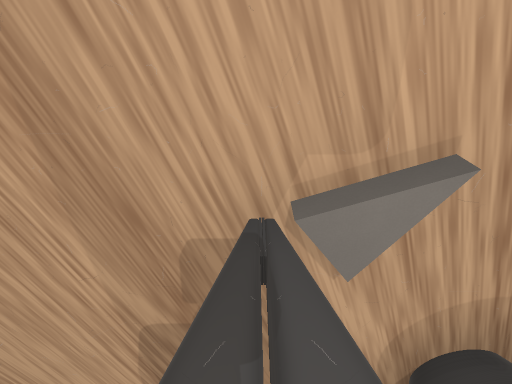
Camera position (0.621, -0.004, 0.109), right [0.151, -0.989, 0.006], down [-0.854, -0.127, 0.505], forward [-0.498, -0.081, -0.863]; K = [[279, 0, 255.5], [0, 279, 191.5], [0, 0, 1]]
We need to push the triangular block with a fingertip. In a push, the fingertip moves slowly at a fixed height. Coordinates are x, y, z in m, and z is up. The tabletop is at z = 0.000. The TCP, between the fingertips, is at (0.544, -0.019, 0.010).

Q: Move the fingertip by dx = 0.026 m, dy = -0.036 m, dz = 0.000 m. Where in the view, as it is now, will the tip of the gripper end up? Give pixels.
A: (359, 191)

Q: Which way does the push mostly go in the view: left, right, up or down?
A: right

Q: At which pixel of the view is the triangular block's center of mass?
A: (363, 218)

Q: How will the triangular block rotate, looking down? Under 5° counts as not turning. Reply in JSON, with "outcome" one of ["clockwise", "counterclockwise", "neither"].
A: {"outcome": "clockwise"}
